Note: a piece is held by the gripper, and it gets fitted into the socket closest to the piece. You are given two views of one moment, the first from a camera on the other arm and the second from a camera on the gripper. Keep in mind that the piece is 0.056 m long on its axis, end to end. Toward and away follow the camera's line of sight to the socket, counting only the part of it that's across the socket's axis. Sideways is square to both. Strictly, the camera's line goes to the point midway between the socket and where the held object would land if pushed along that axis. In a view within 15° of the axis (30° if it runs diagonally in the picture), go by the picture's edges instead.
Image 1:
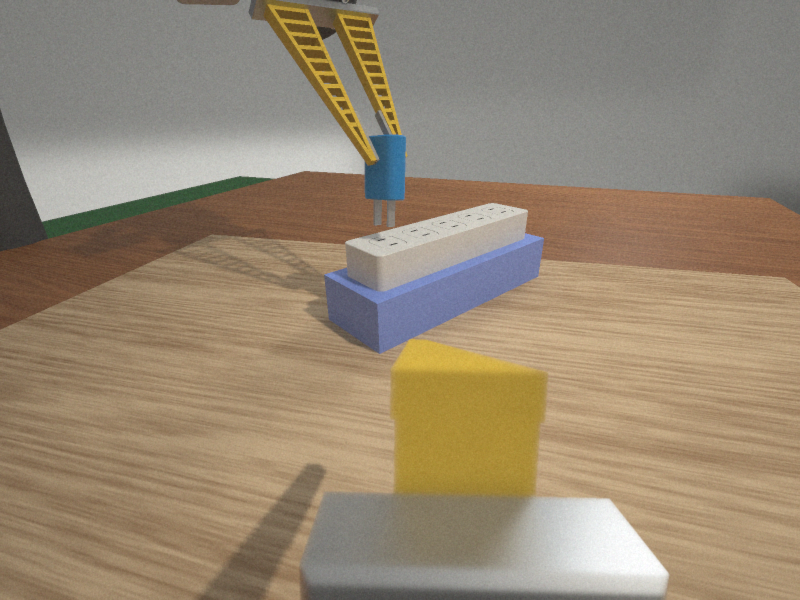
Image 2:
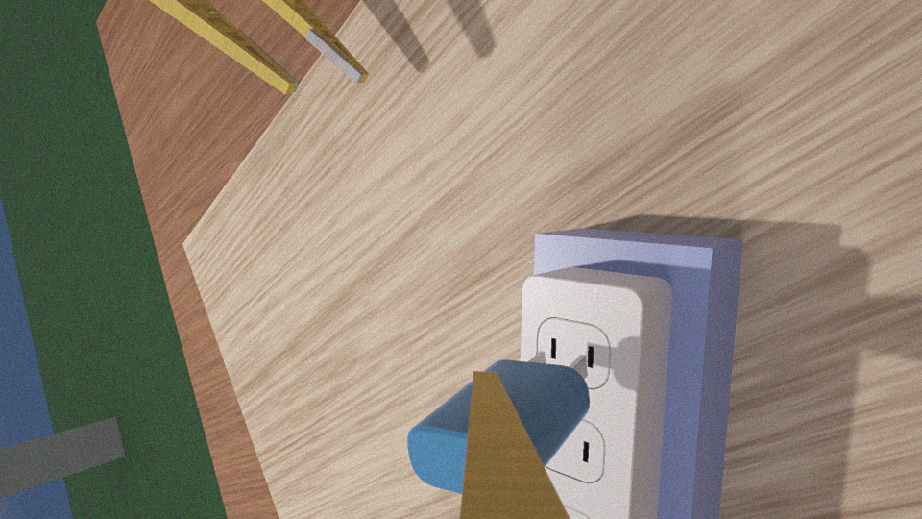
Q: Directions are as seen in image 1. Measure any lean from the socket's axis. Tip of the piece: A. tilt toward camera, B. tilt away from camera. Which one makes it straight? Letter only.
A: B
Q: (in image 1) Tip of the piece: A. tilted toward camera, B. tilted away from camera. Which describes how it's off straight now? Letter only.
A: A
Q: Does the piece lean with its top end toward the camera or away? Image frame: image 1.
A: away
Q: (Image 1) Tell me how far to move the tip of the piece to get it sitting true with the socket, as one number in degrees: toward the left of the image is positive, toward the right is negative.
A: -2°
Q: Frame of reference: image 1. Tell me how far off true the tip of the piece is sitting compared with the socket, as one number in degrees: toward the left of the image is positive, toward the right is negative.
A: 2°
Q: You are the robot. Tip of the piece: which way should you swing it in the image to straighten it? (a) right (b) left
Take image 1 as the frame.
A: a
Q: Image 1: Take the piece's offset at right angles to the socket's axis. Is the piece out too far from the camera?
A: Yes
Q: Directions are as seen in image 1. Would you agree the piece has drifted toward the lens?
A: No
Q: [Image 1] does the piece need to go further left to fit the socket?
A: no
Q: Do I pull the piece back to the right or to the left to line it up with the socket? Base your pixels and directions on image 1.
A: right
